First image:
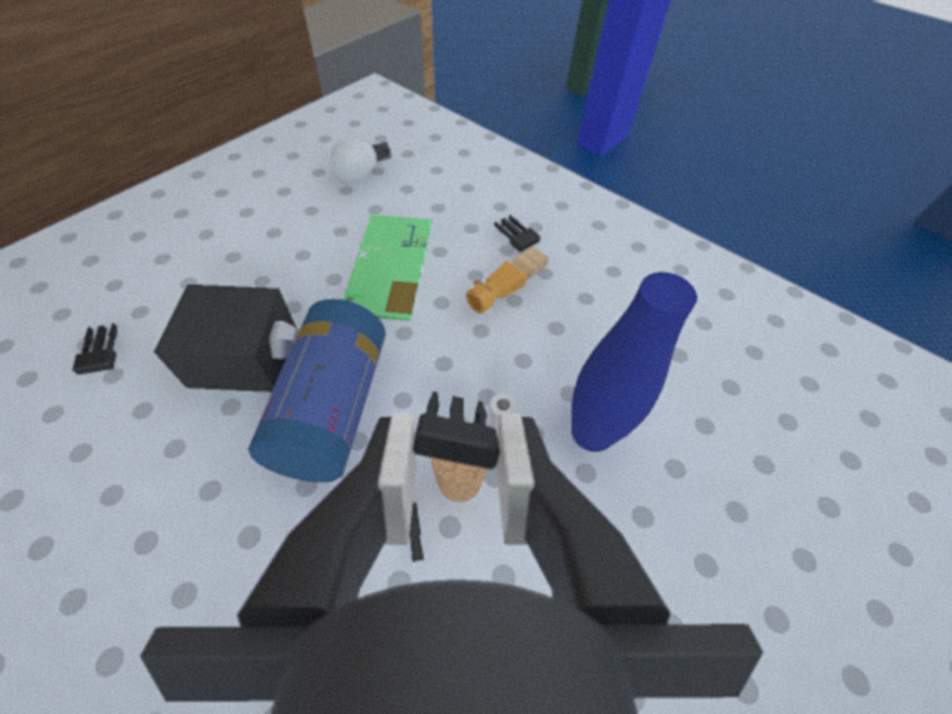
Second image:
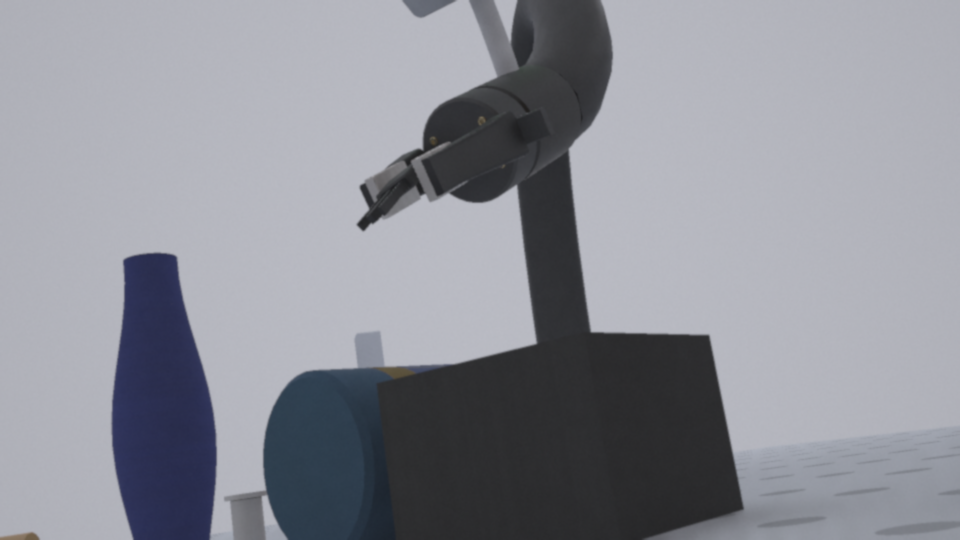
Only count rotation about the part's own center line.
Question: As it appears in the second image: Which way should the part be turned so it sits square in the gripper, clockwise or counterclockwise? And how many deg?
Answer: clockwise, 12°
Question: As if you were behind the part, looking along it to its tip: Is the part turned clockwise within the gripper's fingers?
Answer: yes
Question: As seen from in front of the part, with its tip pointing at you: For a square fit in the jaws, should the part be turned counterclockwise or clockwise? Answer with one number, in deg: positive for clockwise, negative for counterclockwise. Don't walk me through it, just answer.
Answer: +12
